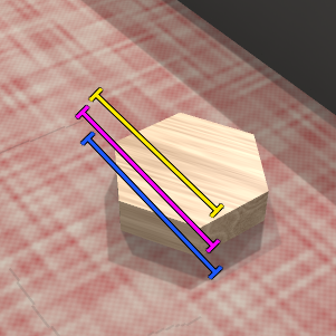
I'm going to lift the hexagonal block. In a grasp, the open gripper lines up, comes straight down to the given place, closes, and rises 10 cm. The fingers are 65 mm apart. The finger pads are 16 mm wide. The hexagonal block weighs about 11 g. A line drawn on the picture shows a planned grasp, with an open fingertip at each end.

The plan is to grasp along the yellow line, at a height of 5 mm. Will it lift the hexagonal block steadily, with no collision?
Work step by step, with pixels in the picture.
Open fingertips: (95, 94) and (216, 210)
Way in: a finger hits the hexagonal block at (255, 192).
Answer: No.
